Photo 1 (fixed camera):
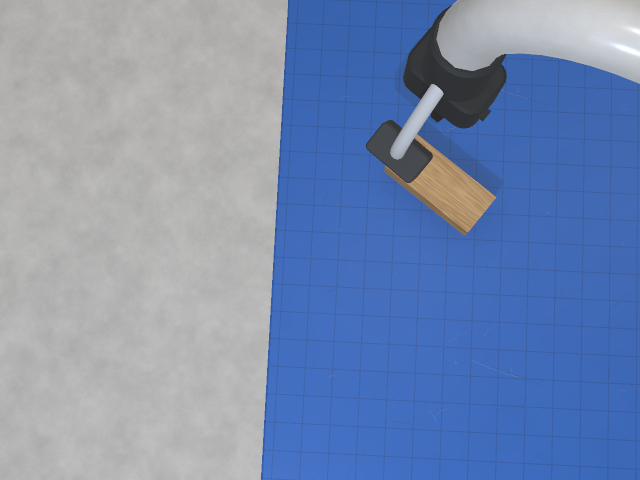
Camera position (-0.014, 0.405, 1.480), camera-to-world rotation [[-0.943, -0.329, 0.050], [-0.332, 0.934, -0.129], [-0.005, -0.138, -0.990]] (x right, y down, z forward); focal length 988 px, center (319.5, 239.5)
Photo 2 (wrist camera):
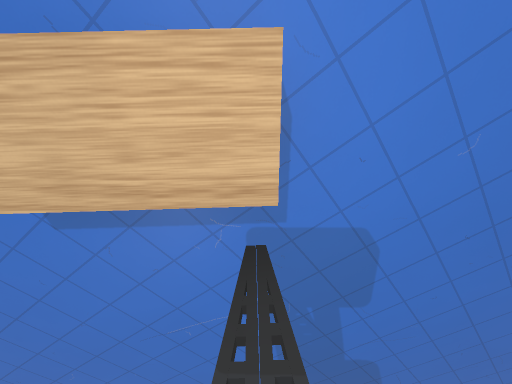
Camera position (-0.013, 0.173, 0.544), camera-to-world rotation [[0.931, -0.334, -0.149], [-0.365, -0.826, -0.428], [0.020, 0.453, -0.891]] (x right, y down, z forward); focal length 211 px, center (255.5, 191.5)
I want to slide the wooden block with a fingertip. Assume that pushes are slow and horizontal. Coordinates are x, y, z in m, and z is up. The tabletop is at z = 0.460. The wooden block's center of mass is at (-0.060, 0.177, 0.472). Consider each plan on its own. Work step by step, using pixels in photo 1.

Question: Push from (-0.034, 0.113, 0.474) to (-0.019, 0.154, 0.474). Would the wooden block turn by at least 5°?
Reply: Center of mass: (439, 184)
Path: (435, 118) to (409, 149)
Looking along the push, its line passes 0.046 m right of the center of mass.
Pushing on the right turns it counterclockwise.
Answer: Yes.

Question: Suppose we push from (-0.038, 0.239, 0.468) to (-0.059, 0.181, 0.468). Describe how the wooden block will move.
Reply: Center of mass: (439, 184)
Path: (399, 233) to (436, 187)
The line of the push goes through the center of mass.
That leaves almost no lever to turn it.
Answer: It slides along with almost no turn.

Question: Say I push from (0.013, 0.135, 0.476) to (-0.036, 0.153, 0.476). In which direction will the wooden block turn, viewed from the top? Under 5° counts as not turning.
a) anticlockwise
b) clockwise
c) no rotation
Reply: Center of mass: (439, 184)
Path: (385, 122) to (425, 153)
Looking along the push, its line passes 0.015 m left of the center of mass.
Pushing on the left turns it clockwise.
Answer: b

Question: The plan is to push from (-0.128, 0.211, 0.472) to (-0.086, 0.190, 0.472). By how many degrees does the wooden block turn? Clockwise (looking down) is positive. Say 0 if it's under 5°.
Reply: Center of mass: (439, 184)
Path: (491, 236) to (459, 203)
Looking along the push, its line passes 0.001 m right of the center of mass.
That leaves almost no lever to turn it.
Answer: 0

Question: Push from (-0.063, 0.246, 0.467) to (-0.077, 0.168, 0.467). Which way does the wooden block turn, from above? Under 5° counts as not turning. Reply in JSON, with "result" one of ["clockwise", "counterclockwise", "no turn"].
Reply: Center of mass: (439, 184)
Path: (419, 247) to (457, 182)
Looking along the push, its line passes 0.015 m right of the center of mass.
Pushing on the right turns it counterclockwise.
Answer: {"result": "counterclockwise"}
